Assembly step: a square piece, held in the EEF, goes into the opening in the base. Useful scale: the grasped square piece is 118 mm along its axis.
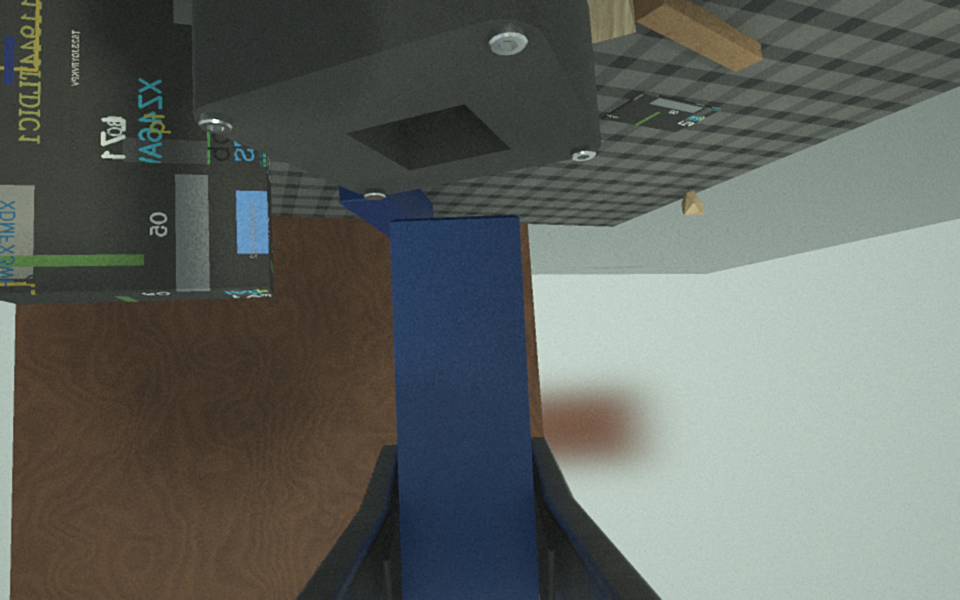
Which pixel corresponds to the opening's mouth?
(433, 141)
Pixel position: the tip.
(455, 229)
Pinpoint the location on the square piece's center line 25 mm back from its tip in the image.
(459, 334)
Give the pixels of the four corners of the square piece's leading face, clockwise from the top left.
(393, 219), (515, 214), (505, 237), (405, 241)
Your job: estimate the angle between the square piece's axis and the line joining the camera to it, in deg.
78
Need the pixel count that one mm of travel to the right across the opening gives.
4.1
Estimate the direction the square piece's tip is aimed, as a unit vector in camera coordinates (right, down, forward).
[-0.05, -1.00, 0.08]
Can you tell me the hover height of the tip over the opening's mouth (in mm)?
22.5
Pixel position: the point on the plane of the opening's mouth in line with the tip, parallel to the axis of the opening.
(449, 138)
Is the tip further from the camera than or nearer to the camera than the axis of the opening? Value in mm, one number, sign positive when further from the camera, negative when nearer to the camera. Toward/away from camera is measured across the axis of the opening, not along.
-1.8
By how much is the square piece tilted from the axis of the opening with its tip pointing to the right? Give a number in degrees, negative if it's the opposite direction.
1
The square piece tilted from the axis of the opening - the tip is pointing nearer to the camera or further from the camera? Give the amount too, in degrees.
2 degrees nearer
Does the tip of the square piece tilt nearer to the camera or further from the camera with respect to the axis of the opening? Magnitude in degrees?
2 degrees nearer
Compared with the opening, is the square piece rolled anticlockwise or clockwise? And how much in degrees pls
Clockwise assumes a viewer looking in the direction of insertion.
24 degrees clockwise
